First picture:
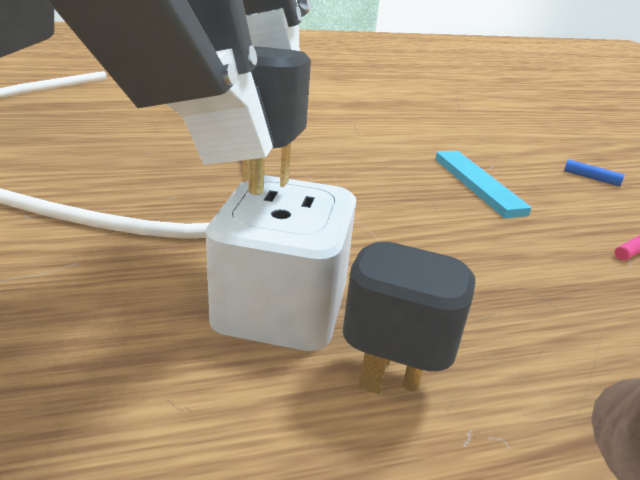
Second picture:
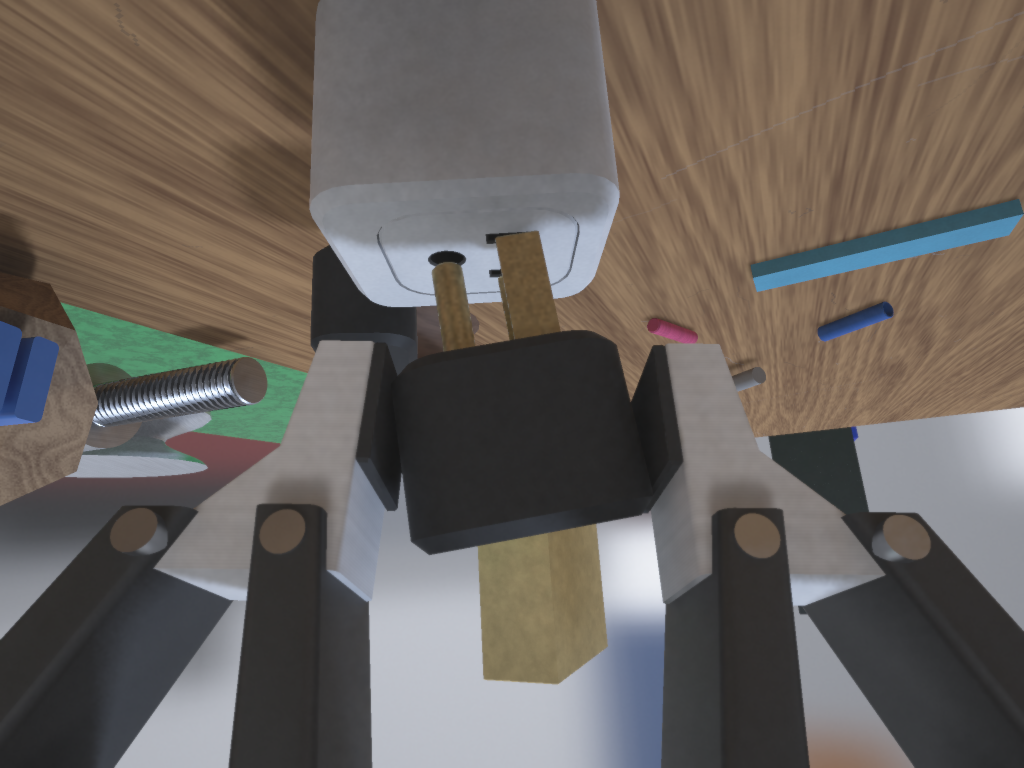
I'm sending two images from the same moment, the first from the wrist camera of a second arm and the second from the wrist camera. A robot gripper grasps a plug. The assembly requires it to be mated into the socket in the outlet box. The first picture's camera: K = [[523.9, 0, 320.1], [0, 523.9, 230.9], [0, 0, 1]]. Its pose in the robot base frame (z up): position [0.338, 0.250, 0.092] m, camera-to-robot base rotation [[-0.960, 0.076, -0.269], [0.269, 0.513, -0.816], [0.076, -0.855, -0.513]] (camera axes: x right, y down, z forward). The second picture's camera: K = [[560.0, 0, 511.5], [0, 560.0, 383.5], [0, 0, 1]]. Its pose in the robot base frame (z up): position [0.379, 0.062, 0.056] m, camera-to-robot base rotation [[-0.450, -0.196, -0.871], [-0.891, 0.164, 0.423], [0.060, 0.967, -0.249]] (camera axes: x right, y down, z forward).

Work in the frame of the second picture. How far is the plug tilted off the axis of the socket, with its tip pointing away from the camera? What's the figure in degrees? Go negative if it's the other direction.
1

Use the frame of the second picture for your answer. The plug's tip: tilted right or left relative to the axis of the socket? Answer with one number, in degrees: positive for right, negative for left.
-7

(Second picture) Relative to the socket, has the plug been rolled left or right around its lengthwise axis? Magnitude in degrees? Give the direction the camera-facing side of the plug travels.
0 degrees

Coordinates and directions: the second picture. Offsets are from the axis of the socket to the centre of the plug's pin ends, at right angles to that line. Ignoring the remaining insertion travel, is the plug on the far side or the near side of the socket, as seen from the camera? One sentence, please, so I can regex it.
It is on the near side.

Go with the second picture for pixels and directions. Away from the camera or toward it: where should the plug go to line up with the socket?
Away from it
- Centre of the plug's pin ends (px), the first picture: [261, 187]
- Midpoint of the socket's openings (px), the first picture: [285, 205]
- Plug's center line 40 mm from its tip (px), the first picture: [265, 57]
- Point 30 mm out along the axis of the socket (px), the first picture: [289, 116]
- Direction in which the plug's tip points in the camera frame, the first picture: [-0.08, 0.91, 0.40]
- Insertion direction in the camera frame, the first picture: [-0.08, 0.86, 0.51]
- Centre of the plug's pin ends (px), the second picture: [483, 261]
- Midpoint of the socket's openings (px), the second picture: [481, 257]
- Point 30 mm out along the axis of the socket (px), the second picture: [490, 430]
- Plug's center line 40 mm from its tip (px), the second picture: [532, 523]
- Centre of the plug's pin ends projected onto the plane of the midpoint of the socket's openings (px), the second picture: [482, 232]
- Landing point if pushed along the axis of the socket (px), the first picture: [261, 200]

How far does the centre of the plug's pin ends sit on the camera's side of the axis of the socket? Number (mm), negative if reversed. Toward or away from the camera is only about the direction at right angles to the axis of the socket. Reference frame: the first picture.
-2.7

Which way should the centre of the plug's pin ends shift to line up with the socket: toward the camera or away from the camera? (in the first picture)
Toward
